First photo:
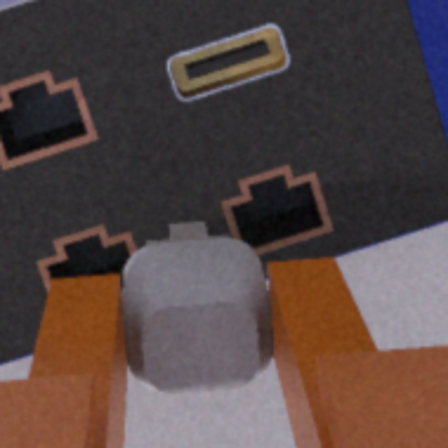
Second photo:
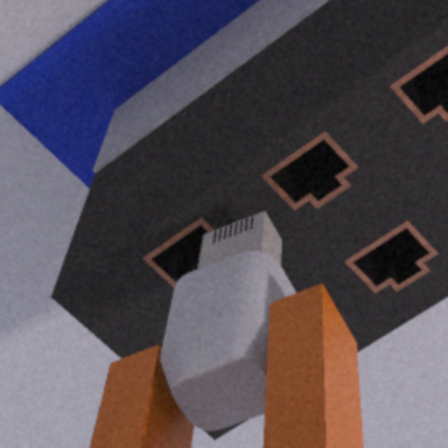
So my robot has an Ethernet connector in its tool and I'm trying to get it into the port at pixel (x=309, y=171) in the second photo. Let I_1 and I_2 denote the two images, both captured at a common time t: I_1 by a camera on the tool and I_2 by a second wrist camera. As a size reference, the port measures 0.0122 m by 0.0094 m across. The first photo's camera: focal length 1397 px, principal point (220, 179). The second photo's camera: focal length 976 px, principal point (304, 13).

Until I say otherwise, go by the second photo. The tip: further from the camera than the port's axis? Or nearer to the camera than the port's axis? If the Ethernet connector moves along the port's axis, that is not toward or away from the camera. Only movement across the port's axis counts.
further
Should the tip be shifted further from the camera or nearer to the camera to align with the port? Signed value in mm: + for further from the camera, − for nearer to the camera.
-9.4
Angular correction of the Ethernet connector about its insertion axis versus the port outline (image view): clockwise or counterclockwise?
counterclockwise
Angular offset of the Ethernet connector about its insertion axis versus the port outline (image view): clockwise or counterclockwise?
clockwise
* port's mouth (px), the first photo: (93, 275)
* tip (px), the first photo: (189, 259)
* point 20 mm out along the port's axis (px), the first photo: (87, 319)
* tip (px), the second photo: (243, 236)
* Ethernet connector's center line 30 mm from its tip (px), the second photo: (228, 364)
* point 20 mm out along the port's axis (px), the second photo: (309, 242)
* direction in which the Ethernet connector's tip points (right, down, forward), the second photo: [0.01, -0.40, 0.92]
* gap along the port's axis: 6.6 mm
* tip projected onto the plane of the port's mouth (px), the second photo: (245, 213)
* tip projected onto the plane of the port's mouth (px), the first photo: (188, 247)
